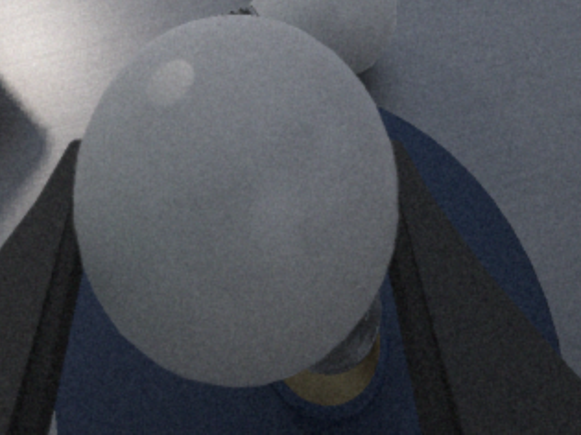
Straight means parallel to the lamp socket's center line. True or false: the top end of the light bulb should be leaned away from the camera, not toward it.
True
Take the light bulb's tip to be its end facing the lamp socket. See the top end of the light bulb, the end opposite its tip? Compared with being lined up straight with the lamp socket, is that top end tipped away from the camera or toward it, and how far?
Toward the camera, 2 degrees.
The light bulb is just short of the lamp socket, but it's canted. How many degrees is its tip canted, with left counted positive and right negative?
-16°
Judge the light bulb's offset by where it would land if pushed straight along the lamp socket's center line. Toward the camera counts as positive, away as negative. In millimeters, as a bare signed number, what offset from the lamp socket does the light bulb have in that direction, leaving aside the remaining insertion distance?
0.8
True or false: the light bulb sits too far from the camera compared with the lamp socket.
False
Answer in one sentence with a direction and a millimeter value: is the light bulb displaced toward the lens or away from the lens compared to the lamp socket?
It is displaced 0.8 mm toward the lens.
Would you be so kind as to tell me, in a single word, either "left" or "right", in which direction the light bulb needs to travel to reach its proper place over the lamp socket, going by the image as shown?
left
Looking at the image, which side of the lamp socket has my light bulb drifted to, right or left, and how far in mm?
Right, 1.0 mm
